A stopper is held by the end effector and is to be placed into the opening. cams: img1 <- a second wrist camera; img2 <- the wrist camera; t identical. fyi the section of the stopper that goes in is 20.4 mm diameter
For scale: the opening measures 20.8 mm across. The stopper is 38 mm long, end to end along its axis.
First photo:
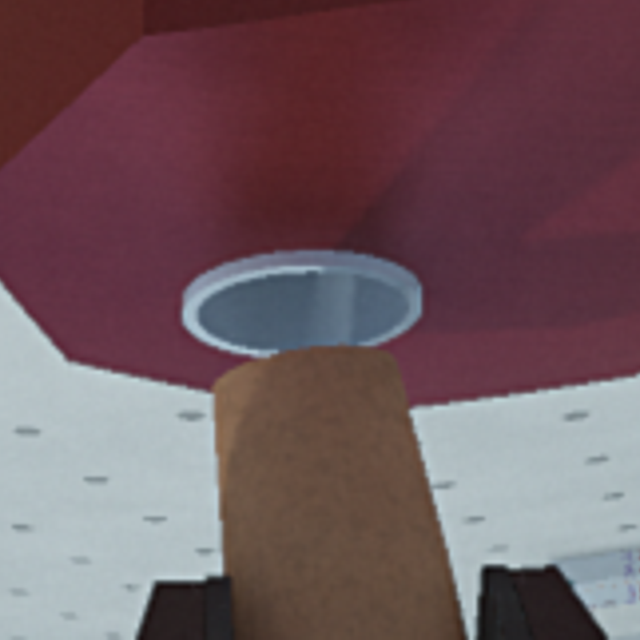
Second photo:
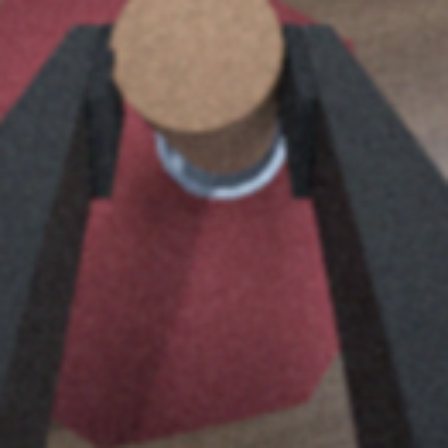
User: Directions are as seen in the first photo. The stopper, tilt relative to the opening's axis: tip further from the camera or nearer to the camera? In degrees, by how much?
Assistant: 1° nearer

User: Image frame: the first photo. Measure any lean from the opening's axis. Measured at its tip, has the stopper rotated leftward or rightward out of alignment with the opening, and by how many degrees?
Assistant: Leftward, 7°

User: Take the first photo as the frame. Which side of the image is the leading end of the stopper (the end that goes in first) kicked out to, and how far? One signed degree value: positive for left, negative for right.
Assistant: 7°

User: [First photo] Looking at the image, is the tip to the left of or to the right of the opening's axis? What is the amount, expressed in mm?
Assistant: 0.0 mm

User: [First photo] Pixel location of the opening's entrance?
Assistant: (302,314)

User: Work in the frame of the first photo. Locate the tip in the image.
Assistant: (305,380)

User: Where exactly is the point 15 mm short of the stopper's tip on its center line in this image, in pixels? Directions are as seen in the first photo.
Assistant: (329,526)

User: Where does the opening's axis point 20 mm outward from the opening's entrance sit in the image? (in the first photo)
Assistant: (309,506)

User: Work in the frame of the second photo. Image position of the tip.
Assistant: (223,121)

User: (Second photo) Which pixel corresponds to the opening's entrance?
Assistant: (222,131)

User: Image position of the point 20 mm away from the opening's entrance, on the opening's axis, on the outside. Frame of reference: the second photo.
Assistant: (225,100)

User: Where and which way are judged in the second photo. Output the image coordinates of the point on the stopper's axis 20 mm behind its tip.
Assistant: (210,88)

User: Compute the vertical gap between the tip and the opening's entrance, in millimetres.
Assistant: 7.1

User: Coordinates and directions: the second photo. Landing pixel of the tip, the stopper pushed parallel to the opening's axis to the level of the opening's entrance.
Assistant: (222,131)

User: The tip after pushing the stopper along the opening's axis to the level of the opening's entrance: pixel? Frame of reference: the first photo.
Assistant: (302,314)

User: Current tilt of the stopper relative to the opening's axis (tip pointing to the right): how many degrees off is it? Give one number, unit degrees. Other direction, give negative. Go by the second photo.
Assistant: 7

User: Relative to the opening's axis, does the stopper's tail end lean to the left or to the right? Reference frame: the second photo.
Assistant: left

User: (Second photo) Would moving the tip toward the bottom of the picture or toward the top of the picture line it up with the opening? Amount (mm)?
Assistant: 0.1 mm up
